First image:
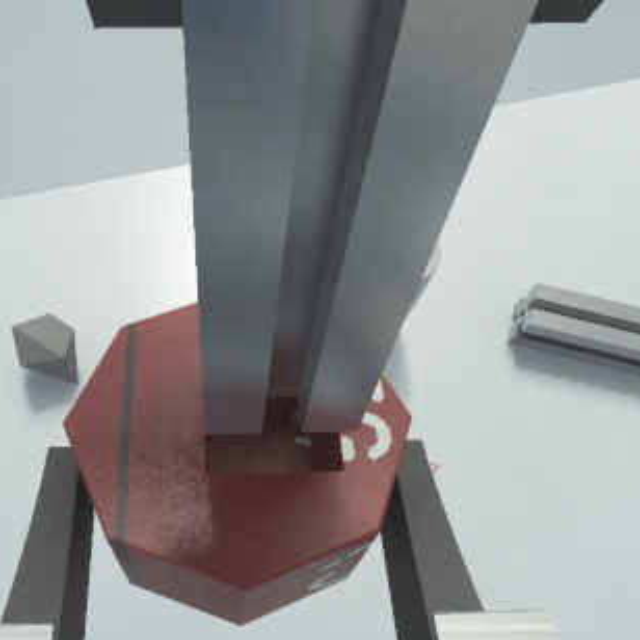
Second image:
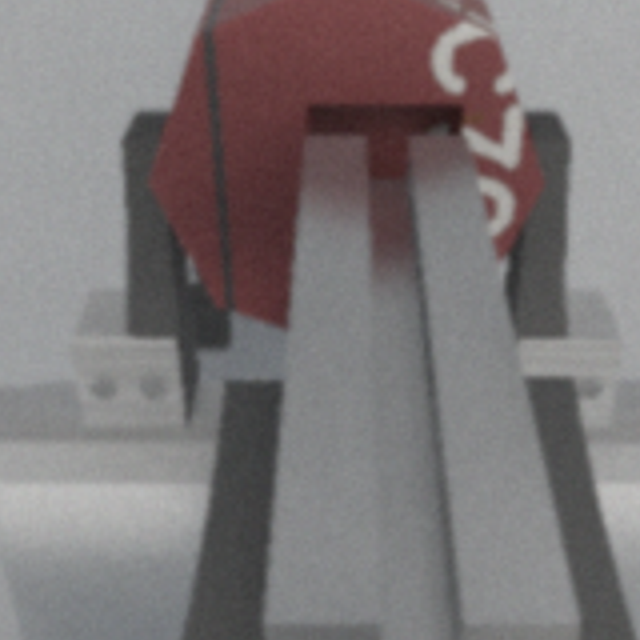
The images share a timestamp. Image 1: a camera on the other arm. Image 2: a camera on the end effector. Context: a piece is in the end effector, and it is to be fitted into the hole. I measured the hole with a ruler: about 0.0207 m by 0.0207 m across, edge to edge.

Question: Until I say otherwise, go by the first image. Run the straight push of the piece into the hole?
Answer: Yes. It's lined up and straight, so push it straight in.
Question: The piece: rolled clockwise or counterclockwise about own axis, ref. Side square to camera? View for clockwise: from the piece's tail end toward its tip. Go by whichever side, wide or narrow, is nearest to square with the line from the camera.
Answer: Counterclockwise
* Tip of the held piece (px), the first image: (276, 371)
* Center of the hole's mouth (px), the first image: (270, 413)
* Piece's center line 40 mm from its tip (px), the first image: (326, 19)
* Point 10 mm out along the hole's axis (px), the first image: (276, 373)
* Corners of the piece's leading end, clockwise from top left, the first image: (203, 316), (340, 314), (357, 431), (204, 434)
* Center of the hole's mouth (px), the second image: (383, 179)
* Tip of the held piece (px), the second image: (385, 212)
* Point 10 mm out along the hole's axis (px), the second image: (385, 211)
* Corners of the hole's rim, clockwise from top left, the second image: (305, 103), (464, 104), (454, 249), (309, 248)
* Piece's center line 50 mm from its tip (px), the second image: (399, 448)
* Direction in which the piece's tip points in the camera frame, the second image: [-0.01, -0.63, 0.78]
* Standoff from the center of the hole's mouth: 10.4 mm
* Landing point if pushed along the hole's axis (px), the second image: (383, 179)
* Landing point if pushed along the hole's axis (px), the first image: (270, 413)
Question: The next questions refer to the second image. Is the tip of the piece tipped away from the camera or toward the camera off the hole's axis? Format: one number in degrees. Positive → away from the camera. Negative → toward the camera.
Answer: 0
